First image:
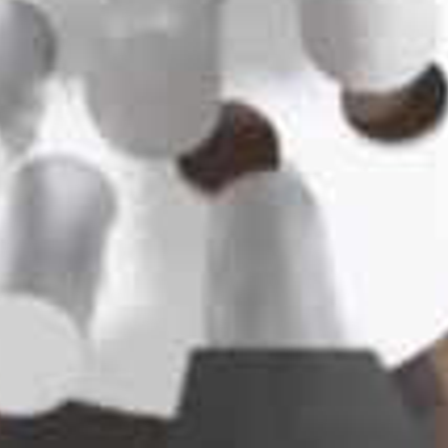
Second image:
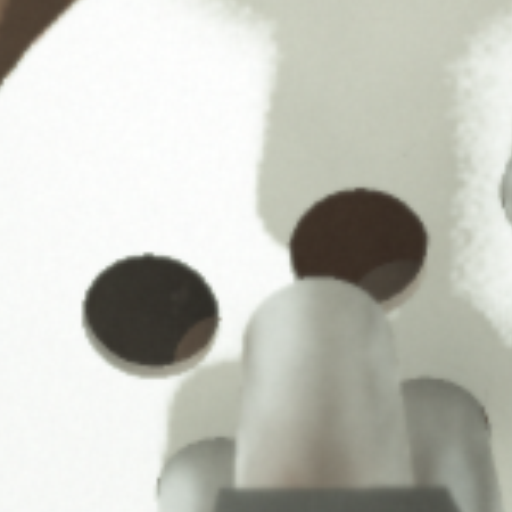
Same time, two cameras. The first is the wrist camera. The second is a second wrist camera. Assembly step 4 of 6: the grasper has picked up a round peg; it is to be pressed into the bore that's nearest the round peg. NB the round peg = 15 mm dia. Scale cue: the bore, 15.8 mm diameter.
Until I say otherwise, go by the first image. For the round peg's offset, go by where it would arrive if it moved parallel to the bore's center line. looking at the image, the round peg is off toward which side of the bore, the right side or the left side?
the right side

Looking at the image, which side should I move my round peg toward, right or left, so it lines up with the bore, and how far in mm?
Left, 5 mm
